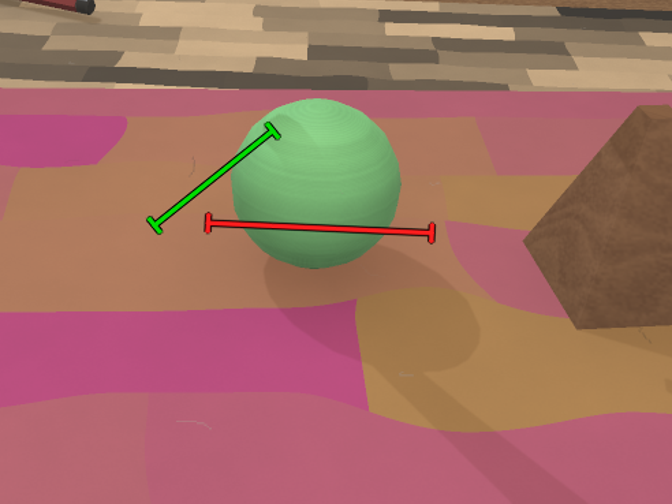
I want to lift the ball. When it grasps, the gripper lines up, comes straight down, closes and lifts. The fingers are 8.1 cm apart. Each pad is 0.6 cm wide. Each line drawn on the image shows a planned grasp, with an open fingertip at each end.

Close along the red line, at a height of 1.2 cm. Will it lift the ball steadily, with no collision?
Yes
